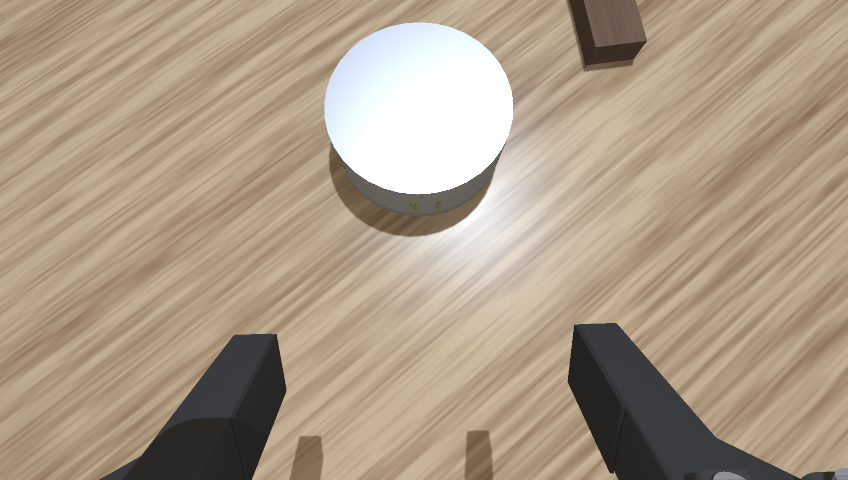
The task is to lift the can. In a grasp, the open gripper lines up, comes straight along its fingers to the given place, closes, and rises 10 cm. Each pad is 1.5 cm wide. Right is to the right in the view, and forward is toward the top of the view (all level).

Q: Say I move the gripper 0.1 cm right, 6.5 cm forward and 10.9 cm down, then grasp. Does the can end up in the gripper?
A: No
